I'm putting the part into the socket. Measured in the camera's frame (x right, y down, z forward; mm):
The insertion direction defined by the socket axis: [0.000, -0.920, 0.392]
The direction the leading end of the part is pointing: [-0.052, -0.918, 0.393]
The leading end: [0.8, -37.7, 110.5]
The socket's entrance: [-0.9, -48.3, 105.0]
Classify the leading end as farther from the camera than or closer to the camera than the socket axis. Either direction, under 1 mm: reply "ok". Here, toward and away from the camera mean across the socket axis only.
farther
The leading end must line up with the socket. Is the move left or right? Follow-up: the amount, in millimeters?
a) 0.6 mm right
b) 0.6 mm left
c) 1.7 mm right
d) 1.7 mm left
d
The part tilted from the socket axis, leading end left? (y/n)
yes
